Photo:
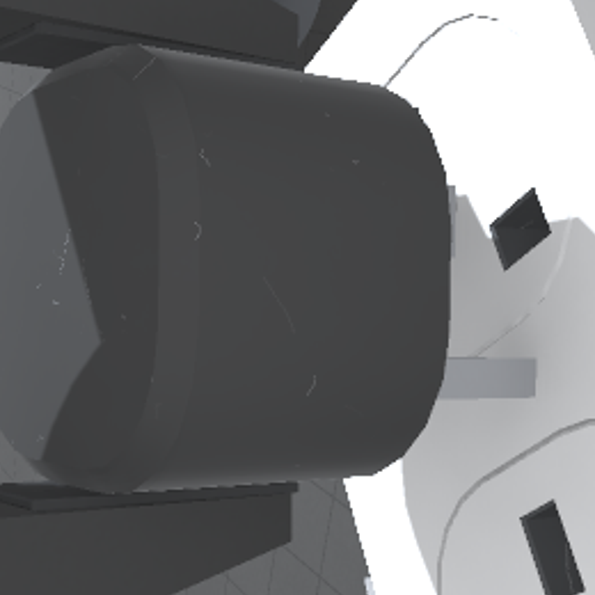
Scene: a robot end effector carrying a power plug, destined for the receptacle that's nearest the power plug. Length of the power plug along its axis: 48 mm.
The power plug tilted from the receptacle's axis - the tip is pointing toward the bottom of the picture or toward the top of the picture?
Down

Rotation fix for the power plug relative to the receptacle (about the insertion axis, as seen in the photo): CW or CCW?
CCW

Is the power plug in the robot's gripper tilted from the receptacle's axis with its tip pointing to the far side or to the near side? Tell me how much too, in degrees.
Far side, 4°

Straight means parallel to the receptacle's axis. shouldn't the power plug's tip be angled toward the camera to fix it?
yes

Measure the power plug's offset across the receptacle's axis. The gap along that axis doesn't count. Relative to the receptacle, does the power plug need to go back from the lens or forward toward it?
Back from the lens, 4.0 mm.

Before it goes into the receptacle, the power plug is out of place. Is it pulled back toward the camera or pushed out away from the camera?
Pulled back

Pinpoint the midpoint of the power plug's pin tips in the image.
[445, 289]

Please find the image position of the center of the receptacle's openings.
[434, 208]

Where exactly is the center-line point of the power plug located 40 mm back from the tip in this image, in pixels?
[134, 275]

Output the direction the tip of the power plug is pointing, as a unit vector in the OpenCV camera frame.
[0.82, 0.00, 0.57]

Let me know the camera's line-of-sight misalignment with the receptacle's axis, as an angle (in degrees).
52°

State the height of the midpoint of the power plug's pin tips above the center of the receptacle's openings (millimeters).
1.0 mm

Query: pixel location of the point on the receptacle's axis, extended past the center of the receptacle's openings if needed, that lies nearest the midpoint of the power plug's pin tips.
[427, 207]

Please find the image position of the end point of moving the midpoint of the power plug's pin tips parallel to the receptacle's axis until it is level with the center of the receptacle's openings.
[452, 289]
